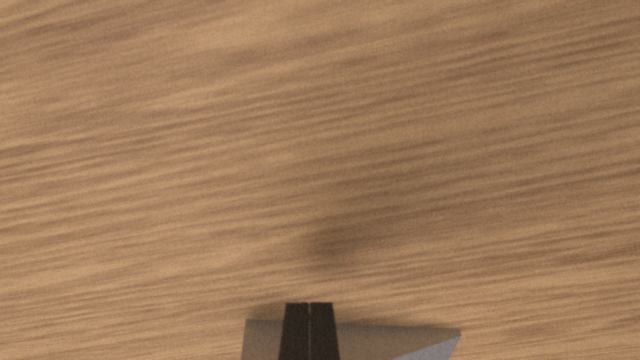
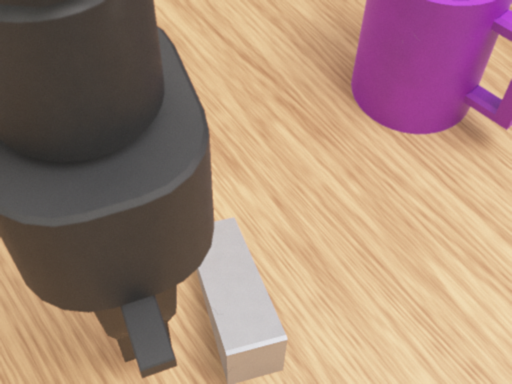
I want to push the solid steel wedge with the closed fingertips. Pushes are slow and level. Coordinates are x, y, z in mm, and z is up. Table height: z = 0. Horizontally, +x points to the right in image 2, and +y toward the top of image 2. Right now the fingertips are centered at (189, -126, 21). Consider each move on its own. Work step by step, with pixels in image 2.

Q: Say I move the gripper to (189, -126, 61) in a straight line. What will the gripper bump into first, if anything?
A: Path of the gripper's tip: (144, 340) to (132, 295)
Height above the table: 21 mm to 61 mm
Nothing is in the way.
Answer: Nothing

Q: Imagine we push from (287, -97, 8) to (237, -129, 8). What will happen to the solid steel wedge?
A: Center of mass: (237, 307)
Path: (364, 294) to (256, 359)
Looking along the push, its line passes 24 mm left of the center of mass.
Pushing on the left turns it clockwise.
Answer: It slides, and turns clockwise by about 30° (seen from above).

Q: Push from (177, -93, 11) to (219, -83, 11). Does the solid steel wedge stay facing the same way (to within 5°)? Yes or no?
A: Center of mass: (237, 307)
Path: (127, 281) to (218, 263)
Looking along the push, its line passes 25 mm left of the center of mass.
Pushing on the left turns it clockwise.
Answer: No
